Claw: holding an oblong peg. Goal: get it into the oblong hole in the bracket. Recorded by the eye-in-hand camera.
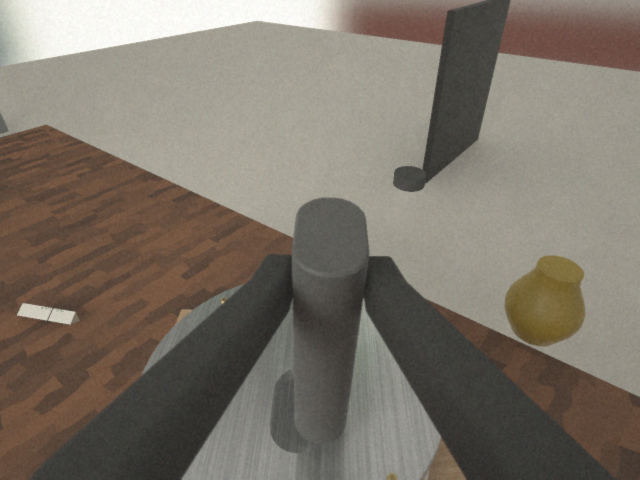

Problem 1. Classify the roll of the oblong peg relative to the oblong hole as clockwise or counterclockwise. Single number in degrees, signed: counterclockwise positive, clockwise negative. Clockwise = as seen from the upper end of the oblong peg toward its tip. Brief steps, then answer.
Across its tip, its midline runs from (297, 400) to (344, 401)
Matched to the oblong hole, that would run from (297, 400) to (344, 401)
So it's rolled about 0°
Answer: 0

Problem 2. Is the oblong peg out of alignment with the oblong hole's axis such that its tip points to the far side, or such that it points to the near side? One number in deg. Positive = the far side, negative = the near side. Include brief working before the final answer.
If it were straight, the oblong peg would be seen about 33° from end-on
It's seen about 30° from end-on
Its upper end leans 33 - 30 = 3° to the near side, so its tip points to the far side
Answer: +3

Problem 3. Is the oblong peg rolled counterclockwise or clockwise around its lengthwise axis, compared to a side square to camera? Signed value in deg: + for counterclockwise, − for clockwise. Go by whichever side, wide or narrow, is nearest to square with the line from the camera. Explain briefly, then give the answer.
Across its tip, its midline runs from (297, 400) to (344, 401)
Square to the camera, that would run from (297, 399) to (344, 402)
So it's rolled about 2° counterclockwise
Answer: +2

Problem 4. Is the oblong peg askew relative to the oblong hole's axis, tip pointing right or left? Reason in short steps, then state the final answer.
Tip at (321, 400)
50 mm back along its center line: (325, 325)
If it were straight, that would be at (321, 320)
The difference has a component of 3.8 px right
At about 2.77 px/mm, that's 3.8 / 2.77 = 1.4 mm
Its upper end leans asin(1.4 / 50) = 2° that way, so its tip points left
Answer: Left
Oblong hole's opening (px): (301, 406)
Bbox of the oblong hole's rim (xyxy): [269, 367, 330, 452]
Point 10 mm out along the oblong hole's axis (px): (300, 392)
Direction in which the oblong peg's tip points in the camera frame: [-0.03, 0.78, 0.63]
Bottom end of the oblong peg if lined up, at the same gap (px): (300, 398)
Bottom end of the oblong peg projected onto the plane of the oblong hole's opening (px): (321, 408)
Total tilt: 3°
